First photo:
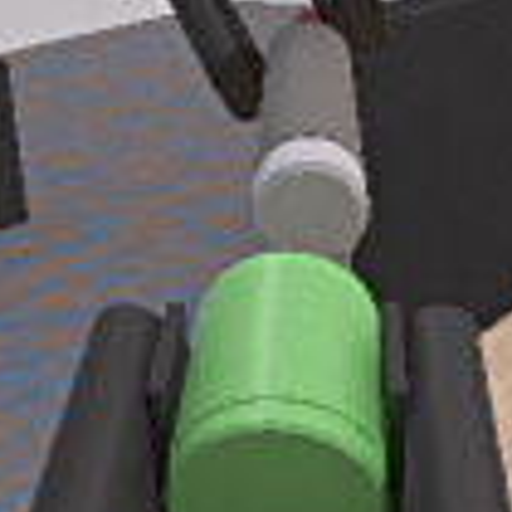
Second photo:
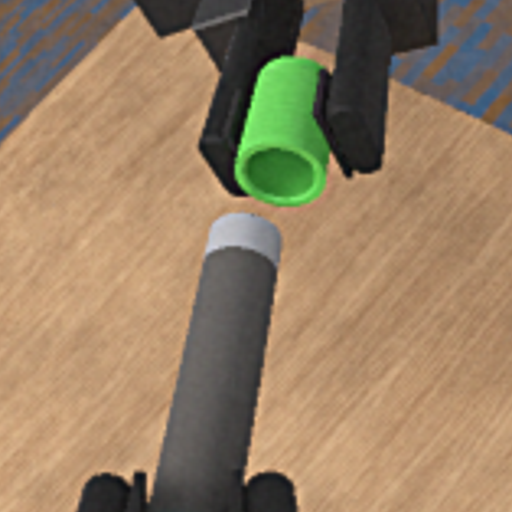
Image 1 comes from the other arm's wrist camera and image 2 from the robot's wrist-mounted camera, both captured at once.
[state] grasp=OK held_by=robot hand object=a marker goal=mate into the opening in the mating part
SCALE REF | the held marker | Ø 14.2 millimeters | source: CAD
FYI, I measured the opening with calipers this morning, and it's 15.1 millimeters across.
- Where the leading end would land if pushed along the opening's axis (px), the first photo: (306, 297)
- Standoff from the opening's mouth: 0.0190 m
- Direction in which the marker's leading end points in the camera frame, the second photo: [0.18, -0.82, 0.55]
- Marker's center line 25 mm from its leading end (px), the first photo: (308, 138)
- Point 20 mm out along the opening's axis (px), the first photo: (294, 243)
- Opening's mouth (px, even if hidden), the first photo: (288, 330)
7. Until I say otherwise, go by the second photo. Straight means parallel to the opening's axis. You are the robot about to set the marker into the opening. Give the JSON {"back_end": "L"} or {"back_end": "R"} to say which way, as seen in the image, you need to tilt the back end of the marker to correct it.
{"back_end": "L"}
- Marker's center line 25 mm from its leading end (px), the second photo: (226, 343)
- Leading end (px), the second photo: (247, 233)
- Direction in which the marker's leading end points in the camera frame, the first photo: [0.03, 0.32, -0.95]
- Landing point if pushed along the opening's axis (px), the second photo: (263, 164)
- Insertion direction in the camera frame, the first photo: [0.00, 0.33, -0.94]
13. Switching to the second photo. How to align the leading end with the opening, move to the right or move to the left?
Right
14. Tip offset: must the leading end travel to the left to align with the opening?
No
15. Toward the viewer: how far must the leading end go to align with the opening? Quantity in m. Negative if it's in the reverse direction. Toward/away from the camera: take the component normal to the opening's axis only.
-0.0024
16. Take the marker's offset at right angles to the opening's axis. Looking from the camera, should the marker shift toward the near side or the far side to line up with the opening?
Far side
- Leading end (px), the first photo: (310, 216)
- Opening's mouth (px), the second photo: (280, 176)
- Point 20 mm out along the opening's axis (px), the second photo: (264, 249)
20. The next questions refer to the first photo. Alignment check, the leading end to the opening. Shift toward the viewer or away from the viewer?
Away
